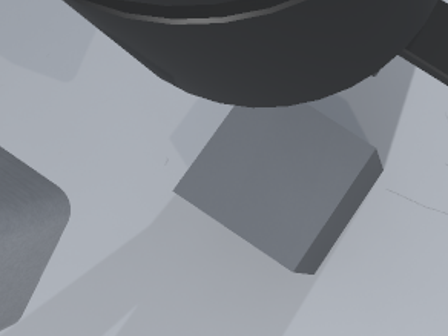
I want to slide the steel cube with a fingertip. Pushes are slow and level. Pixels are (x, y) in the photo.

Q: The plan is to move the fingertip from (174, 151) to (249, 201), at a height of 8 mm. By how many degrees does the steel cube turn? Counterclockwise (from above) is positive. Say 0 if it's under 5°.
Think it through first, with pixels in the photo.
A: In the photo, it goes mostly right.
The center of mass is at (287, 179). Projected to the push's height, it's at (294, 184).
The push's line passes below the center of mass.
Pushing right, below the center of mass, turns it counterclockwise.
Answer: 24
